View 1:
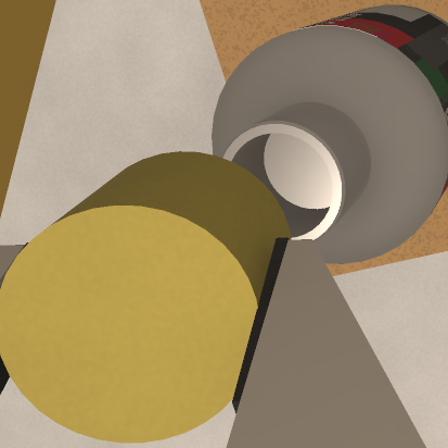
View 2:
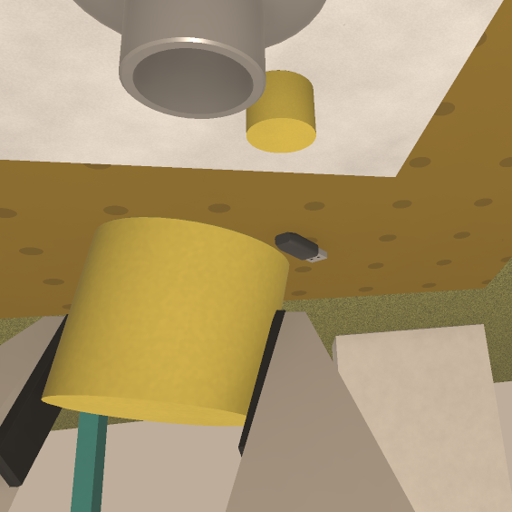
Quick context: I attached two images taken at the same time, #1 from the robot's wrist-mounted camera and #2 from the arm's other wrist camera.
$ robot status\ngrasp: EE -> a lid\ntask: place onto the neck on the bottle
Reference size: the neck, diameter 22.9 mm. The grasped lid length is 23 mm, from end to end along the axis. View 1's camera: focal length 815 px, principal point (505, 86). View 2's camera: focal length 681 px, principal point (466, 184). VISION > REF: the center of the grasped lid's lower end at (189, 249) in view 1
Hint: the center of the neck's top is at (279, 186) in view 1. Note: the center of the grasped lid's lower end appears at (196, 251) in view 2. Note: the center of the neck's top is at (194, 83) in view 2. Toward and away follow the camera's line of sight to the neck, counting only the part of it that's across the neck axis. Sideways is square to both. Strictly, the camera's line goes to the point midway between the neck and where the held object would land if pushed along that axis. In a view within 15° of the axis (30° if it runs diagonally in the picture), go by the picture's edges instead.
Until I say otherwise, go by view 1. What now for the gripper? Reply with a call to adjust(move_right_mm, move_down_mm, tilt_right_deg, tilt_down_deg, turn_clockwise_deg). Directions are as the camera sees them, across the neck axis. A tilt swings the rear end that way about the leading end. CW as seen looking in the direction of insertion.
adjust(0.7, 0.5, -12, 0, 0)
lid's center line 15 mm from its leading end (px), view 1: (153, 296)
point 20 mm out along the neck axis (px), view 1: (228, 226)
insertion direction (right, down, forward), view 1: [0.11, -0.18, 0.98]
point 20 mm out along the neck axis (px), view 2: (191, 189)
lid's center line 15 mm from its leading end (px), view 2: (171, 353)
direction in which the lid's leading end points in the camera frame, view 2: [0.06, -0.90, 0.44]
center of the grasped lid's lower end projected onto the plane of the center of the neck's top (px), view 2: (200, 84)
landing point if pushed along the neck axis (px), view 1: (275, 183)
